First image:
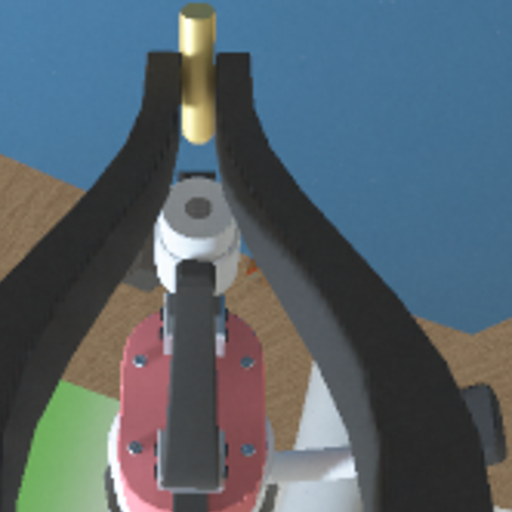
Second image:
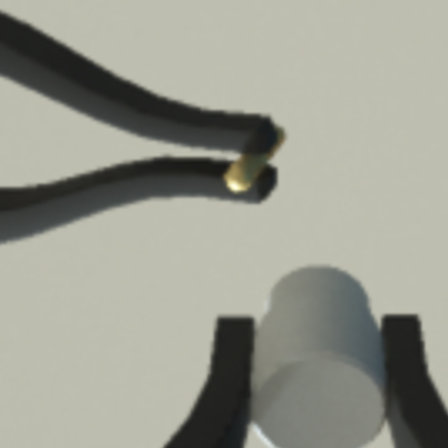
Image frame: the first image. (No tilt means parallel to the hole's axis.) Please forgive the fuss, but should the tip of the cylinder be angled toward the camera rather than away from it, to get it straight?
No

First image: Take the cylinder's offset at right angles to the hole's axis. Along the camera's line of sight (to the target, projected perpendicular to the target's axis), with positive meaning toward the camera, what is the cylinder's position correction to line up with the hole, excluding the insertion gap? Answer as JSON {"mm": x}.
{"mm": -17.7}

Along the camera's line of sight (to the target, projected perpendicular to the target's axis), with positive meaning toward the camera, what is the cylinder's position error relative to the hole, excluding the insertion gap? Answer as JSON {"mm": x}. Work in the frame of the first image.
{"mm": 17.7}

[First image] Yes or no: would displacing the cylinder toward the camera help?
No
